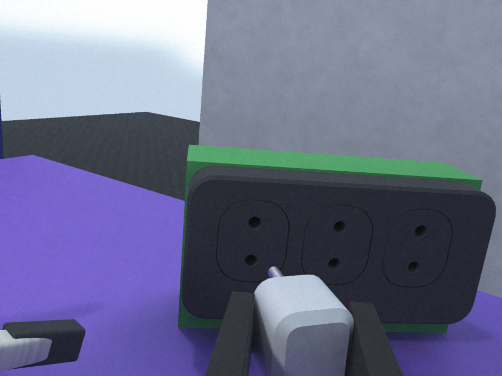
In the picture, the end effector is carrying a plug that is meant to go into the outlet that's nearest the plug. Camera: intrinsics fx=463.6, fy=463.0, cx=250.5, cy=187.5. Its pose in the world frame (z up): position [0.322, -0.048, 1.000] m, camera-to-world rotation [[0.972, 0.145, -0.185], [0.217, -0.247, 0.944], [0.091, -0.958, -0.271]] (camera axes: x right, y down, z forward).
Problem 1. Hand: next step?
Swing the plug's tail end 9° to the left and 3° nearer to the camera, pivoting on its tip. Roll it 2° clockwise, as seen from its tail end. Move the plug 0.15 cm to the left and 0.35 cm nearer to the camera. Then slide it straight in.
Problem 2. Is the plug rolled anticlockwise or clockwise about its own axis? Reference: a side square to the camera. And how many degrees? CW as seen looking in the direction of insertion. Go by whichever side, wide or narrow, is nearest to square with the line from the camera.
32° clockwise
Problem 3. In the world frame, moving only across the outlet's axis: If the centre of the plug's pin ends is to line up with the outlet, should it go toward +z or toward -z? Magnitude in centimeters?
0.28 cm +z
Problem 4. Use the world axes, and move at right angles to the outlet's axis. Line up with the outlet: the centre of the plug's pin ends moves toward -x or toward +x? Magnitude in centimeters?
0.25 cm -x
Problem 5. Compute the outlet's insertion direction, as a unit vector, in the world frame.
[-0.32, 0.95, 0.00]
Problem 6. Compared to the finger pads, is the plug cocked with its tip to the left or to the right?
Left
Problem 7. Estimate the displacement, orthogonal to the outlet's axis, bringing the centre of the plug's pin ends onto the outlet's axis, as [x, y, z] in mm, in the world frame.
[-2.5, -0.8, 2.8]
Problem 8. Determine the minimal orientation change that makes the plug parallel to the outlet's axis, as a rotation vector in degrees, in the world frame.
[0, 0, -9]
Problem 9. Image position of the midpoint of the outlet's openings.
[252, 242]
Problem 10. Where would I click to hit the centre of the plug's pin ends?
[271, 293]
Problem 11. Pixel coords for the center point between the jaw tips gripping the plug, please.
[299, 327]
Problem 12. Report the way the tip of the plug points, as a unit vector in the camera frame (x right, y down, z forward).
[-0.27, -0.28, 0.92]
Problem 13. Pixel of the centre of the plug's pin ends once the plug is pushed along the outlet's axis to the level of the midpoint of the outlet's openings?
[257, 248]
